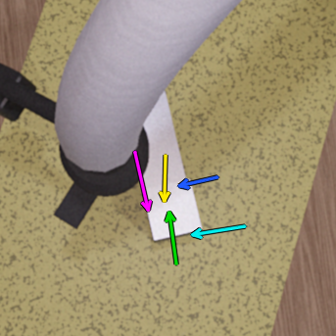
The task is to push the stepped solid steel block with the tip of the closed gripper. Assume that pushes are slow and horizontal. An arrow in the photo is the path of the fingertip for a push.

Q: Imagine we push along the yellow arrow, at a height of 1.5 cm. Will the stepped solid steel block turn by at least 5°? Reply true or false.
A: false
